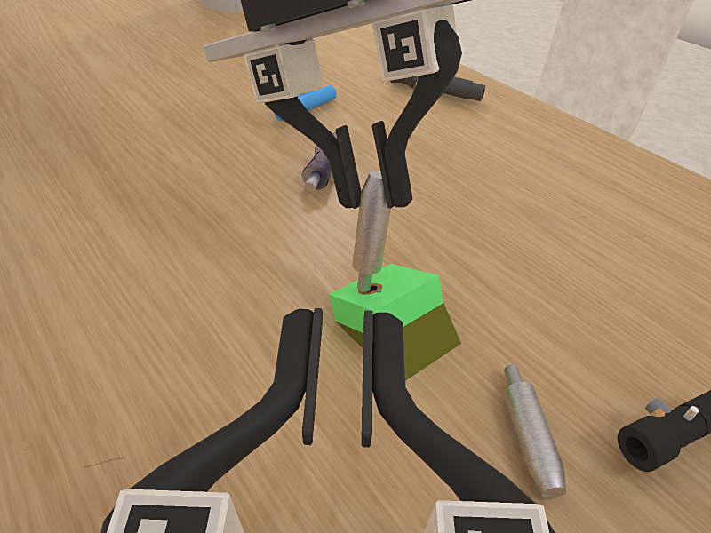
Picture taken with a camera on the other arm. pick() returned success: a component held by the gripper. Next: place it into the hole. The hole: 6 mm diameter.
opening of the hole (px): (370, 288)
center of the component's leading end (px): (363, 289)
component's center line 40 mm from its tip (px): (376, 198)
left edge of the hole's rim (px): (363, 290)
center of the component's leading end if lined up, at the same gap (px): (369, 284)
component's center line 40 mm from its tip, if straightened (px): (342, 193)
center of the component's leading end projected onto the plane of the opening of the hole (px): (364, 293)
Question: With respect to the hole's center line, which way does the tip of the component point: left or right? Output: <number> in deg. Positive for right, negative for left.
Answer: -17
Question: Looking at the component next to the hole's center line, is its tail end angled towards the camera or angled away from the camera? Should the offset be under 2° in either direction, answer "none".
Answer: towards
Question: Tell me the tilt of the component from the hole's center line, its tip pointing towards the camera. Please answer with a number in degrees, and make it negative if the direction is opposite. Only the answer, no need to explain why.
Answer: -13
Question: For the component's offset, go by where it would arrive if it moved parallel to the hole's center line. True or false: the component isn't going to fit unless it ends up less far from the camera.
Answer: False
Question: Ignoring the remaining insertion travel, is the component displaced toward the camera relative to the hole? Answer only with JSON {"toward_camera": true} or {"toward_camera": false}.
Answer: {"toward_camera": true}
